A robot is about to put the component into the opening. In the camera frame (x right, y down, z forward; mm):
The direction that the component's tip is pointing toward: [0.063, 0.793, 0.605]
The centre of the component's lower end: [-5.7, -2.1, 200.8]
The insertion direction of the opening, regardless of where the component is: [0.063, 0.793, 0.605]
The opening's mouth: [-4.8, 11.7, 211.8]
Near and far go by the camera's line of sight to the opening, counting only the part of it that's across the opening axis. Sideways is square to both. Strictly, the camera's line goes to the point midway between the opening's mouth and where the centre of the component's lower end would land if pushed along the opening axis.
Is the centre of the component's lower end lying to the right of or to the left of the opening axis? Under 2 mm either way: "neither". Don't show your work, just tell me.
neither
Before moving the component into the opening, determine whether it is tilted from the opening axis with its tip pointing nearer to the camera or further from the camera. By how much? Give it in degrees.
0.0°
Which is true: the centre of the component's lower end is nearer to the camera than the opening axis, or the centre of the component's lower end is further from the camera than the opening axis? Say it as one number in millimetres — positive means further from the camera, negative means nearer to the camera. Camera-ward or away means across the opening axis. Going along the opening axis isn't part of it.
-0.5
